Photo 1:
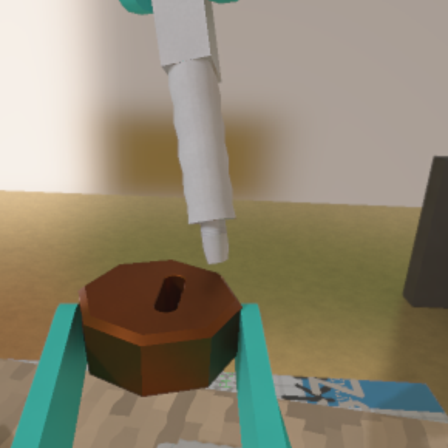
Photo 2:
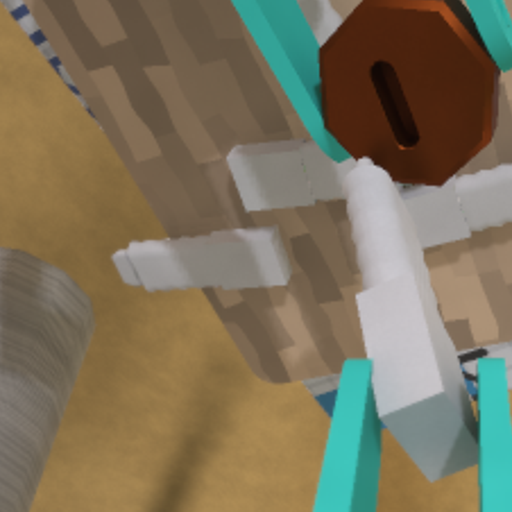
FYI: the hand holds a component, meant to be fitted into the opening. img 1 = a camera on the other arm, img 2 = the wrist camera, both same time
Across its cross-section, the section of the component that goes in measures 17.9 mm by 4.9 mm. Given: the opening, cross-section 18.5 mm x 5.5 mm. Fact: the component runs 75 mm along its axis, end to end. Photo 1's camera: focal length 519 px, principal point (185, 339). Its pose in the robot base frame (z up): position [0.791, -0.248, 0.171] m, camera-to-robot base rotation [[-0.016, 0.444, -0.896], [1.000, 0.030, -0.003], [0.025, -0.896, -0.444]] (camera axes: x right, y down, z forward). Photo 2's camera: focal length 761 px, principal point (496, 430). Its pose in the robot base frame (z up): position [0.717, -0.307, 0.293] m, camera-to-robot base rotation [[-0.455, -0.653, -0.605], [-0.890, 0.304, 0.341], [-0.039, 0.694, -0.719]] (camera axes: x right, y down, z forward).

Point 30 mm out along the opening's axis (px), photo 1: (171, 168)
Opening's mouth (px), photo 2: (394, 106)
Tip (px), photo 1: (218, 261)
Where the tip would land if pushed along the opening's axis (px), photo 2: (377, 179)
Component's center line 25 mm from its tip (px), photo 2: (391, 254)
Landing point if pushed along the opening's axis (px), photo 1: (217, 271)
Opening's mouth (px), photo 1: (170, 292)

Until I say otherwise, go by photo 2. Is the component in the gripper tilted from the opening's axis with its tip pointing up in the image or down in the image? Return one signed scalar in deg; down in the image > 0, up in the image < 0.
-16

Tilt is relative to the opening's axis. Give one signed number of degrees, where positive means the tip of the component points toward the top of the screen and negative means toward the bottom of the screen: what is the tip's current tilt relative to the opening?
16
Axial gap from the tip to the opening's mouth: 2.9 mm

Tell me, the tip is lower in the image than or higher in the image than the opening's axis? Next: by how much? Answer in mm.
16.1 mm lower

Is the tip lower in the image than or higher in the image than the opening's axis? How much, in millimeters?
16.1 mm lower

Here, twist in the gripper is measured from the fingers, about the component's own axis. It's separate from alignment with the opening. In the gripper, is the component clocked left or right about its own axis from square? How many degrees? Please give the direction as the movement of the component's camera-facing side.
19° left
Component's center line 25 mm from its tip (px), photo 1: (205, 161)

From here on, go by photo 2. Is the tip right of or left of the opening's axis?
Left

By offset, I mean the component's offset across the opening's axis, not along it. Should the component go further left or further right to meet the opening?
right
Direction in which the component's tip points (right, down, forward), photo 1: [0.14, 0.97, 0.19]
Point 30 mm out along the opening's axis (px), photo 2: (360, 147)

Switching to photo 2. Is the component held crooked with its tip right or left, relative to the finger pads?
Left
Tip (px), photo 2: (374, 183)
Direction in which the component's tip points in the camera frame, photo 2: [-0.24, -0.78, 0.58]
